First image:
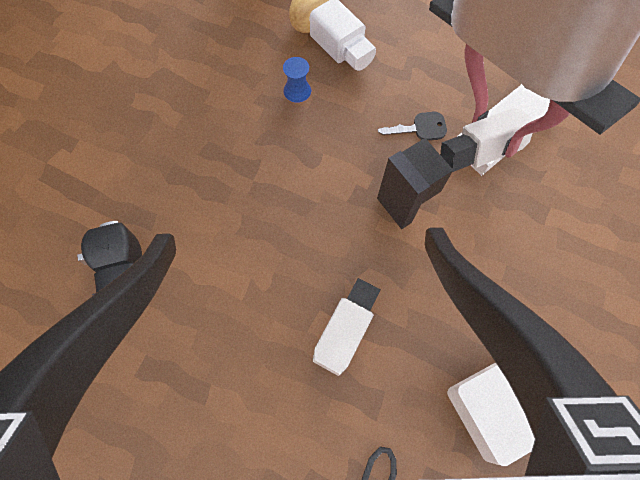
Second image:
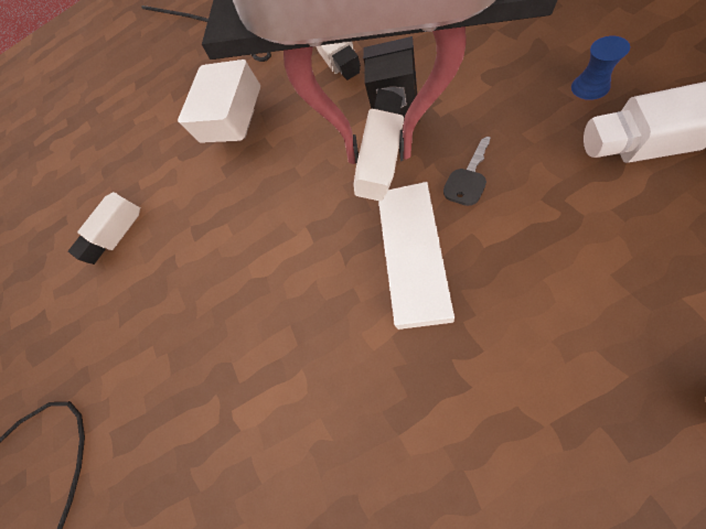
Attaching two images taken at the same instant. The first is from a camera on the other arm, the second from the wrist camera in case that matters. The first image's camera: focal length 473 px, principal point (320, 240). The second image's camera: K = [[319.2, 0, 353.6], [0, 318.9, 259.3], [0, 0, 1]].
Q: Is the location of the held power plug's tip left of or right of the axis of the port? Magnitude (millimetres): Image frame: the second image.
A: 1.9 mm left

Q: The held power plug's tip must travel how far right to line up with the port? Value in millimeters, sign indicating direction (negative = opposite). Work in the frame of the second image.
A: 1.9

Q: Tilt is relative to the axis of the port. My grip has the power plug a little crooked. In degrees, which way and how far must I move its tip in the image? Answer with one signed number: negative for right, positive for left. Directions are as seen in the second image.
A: 10°

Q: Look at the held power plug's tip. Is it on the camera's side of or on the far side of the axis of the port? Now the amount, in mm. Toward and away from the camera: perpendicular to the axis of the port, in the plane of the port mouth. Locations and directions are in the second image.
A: 5.5 mm to the camera's side

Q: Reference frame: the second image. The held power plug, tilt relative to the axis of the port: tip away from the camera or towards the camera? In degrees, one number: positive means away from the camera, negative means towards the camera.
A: -3

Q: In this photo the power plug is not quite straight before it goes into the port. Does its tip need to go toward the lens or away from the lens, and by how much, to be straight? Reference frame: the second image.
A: Away from the lens, 3°

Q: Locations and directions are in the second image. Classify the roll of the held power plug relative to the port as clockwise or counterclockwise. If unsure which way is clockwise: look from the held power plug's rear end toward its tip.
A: Clockwise

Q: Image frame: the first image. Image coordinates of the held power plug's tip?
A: (446, 156)

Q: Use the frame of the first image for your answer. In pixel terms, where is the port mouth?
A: (433, 165)

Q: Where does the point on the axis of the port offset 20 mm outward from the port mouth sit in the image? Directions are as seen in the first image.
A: (458, 149)

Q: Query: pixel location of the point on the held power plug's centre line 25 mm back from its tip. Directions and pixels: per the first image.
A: (482, 142)

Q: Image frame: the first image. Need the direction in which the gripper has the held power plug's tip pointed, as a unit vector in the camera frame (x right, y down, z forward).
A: [-0.91, 0.37, -0.17]

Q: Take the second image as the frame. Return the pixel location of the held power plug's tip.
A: (388, 101)

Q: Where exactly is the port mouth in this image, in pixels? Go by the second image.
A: (392, 99)

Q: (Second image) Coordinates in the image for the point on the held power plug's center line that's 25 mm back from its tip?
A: (380, 139)

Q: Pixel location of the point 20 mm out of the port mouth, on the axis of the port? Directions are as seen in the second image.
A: (392, 126)

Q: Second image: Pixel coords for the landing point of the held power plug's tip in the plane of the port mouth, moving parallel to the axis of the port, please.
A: (388, 91)

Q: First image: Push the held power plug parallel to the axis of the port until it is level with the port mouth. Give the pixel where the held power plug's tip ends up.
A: (437, 162)

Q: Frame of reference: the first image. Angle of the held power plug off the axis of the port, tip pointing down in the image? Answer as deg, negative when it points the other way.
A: -10

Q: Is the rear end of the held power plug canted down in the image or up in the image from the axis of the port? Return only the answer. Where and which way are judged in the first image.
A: Down

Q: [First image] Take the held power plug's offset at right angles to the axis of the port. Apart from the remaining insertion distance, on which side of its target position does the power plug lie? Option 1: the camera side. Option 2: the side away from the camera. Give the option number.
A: 1
